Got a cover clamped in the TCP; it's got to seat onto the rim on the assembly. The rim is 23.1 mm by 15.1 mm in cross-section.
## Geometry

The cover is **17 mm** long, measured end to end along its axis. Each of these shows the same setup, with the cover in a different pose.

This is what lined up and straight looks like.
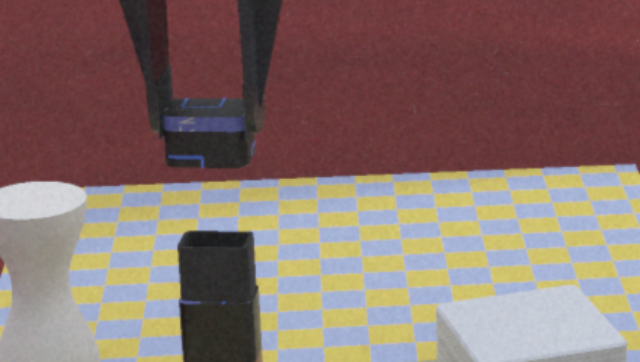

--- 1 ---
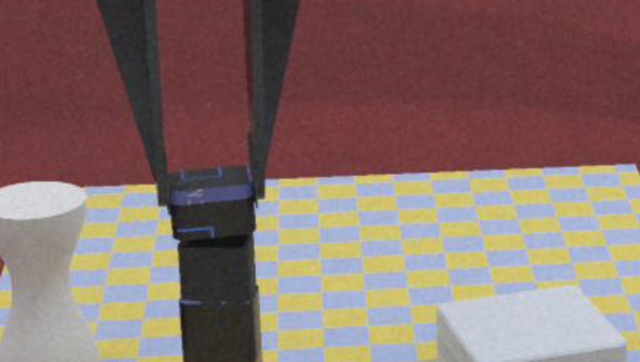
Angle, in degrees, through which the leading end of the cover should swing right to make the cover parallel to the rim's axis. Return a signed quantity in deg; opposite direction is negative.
-1.9
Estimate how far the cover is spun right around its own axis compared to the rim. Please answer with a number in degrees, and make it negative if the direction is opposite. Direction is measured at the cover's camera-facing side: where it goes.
13.5
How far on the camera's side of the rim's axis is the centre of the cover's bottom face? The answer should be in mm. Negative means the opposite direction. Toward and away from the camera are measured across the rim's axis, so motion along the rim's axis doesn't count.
2.4
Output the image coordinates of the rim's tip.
(215, 239)
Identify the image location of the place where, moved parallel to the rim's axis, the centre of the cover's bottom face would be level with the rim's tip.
(214, 242)
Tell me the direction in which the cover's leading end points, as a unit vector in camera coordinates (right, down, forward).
[0.02, 0.94, 0.35]

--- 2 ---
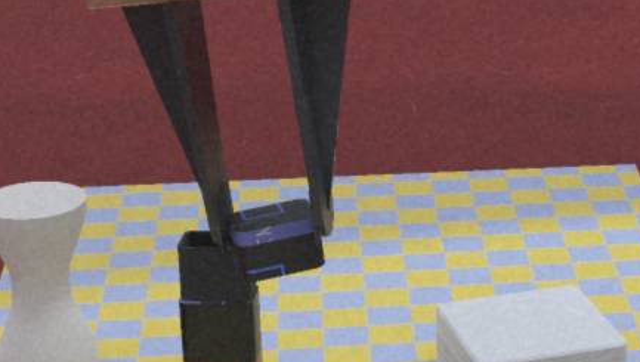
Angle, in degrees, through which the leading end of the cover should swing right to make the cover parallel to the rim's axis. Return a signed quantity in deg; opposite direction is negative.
-5.8
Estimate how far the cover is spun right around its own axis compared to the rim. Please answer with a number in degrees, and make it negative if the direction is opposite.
20.7
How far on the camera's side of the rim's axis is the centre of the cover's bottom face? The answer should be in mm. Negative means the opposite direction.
28.7
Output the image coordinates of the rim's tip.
(215, 239)
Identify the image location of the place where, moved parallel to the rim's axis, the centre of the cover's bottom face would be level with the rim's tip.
(280, 269)
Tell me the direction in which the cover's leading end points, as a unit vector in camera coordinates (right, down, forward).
[0.09, 0.93, 0.36]

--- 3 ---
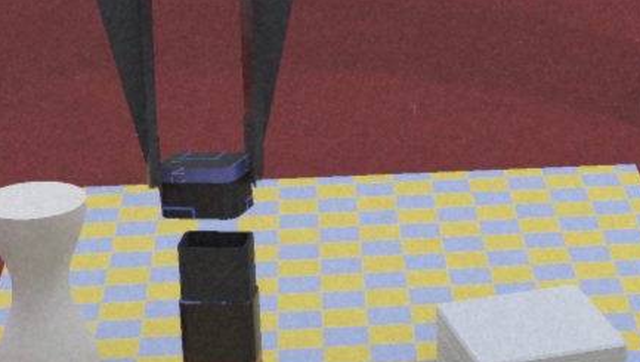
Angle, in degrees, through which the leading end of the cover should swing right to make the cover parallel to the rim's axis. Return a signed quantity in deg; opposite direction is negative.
-2.6
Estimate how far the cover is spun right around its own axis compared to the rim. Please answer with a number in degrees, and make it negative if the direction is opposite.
-12.1
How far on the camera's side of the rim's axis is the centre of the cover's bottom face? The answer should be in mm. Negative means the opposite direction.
0.7
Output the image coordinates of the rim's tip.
(215, 239)
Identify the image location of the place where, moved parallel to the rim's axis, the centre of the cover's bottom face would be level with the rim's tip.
(210, 240)
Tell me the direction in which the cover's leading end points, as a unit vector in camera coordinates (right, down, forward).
[0.05, 0.96, 0.27]

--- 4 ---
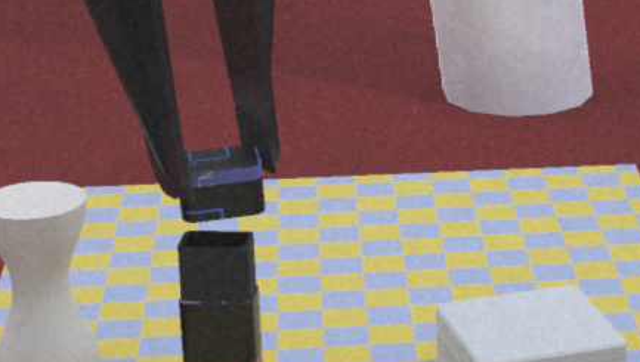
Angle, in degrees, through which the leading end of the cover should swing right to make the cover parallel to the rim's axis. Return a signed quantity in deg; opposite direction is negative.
-2.5
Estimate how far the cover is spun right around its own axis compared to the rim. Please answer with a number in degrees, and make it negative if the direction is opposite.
15.4
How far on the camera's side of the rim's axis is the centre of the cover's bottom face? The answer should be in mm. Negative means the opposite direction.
-0.8
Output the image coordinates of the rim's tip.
(215, 239)
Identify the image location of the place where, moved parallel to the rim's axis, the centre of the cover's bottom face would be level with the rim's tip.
(224, 238)
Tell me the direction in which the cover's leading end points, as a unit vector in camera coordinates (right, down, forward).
[0.02, 0.91, 0.40]

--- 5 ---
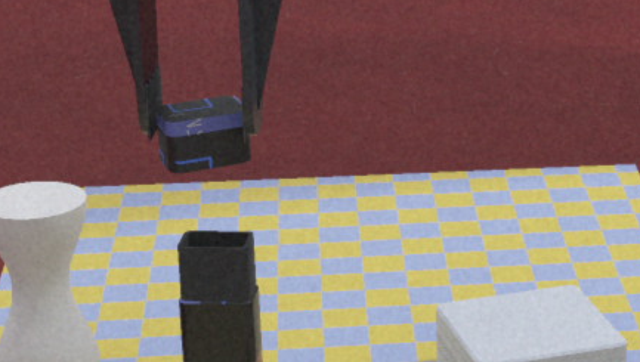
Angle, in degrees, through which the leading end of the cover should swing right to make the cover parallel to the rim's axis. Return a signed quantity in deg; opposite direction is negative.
-1.5
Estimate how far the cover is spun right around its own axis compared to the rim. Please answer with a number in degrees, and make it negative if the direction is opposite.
25.9
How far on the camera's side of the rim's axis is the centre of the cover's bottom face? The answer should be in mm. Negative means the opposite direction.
3.5
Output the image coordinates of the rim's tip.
(215, 239)
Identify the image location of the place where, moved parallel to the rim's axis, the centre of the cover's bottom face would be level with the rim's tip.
(210, 243)
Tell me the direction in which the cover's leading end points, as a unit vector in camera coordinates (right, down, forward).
[0.02, 0.94, 0.35]

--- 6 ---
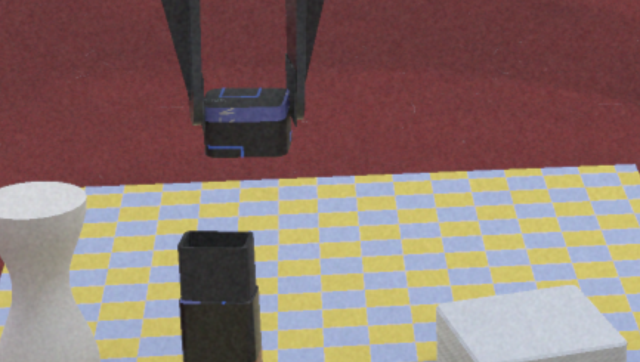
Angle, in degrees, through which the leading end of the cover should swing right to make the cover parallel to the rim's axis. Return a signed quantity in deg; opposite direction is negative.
-0.7
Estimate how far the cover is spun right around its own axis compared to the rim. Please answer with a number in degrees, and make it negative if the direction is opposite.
2.3
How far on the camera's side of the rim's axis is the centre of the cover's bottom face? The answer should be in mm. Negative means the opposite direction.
-4.2
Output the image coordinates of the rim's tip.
(215, 239)
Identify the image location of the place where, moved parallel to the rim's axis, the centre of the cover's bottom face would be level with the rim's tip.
(253, 232)
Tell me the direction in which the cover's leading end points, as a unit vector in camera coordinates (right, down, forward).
[0.00, 0.93, 0.37]

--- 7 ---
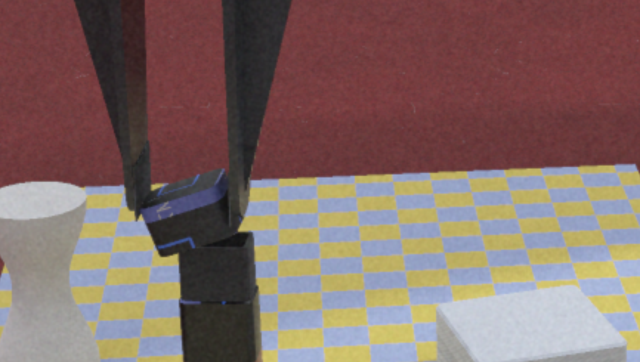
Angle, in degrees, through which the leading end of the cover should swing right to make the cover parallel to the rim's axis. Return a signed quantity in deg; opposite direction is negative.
-18.4
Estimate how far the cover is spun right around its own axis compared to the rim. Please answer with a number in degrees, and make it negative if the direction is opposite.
0.0
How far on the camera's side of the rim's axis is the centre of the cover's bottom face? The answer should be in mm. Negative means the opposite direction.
18.0
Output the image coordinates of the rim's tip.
(215, 239)
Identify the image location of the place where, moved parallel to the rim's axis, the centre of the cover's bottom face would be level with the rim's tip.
(204, 261)
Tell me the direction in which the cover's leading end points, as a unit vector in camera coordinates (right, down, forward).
[0.31, 0.89, 0.32]
